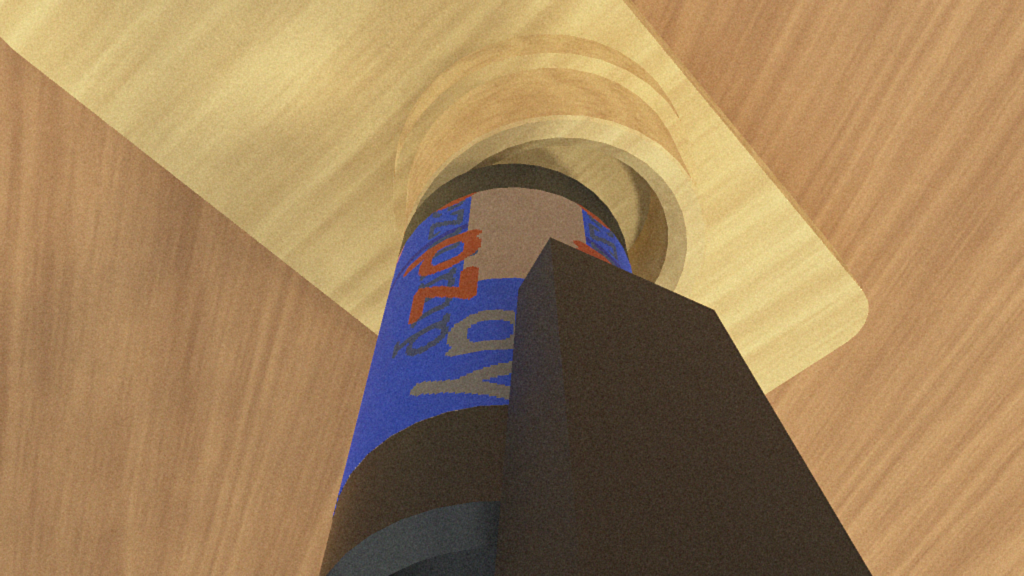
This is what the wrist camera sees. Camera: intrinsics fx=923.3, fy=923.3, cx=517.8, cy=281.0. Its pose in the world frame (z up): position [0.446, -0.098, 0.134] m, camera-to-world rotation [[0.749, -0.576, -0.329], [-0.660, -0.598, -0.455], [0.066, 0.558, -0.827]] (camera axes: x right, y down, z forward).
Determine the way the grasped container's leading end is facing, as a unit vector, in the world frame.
[0.00, -0.10, -0.99]
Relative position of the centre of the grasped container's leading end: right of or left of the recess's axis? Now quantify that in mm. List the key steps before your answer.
Leading end at (513, 262), recess at (556, 257)
Gap along the axis ≈ 1.4 mm
Pushed straight in, it lands at (513, 256)
Its miss has a component of 42.7 px left
Scale that way ≈ 7.91 px/mm
Offset = 42.7 / 7.91 = 5.4 mm
Final answer: Left, 5.4 mm
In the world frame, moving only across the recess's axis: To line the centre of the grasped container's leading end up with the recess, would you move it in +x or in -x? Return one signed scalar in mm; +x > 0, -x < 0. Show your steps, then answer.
Move right ≈ 5.4 mm, along [0.83, -0.55, 0.00]
Move away from the camera ≈ 1.2 mm, along [-0.55, -0.83, 0.00]
x: 5.4 × 0.83 + 1.2 × -0.55 = 3.8 mm
Final answer: 3.8
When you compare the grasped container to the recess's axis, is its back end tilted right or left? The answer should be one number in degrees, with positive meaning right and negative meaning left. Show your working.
Leading end at (513, 262)
20 mm back along its center line: (512, 352)
If it were straight, that would be at (525, 363)
The difference has a component of 11.2 px left
At about 9.38 px/mm, that's 11.2 / 9.38 = 1.2 mm
Its back end leans asin(1.2 / 20) = 3° that way, so its leading end points right
Final answer: -3
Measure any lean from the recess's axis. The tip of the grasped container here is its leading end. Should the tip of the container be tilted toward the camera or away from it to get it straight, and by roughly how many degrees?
Toward the camera, 5°
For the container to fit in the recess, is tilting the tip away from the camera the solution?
No
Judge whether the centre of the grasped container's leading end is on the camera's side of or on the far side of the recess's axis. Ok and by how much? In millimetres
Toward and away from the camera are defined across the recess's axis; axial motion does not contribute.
Camera's side, 1.2 mm
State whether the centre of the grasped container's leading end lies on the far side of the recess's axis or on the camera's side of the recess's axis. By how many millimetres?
Camera's side, 1.2 mm
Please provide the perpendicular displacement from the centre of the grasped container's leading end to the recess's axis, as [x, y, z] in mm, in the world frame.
[3.8, -4.0, 0.0]
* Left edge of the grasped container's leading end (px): (419, 273)
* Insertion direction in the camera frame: [-0.07, -0.56, 0.83]
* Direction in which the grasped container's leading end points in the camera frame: [0.01, -0.50, 0.87]
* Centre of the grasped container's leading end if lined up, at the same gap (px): (557, 263)
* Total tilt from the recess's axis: 6 degrees
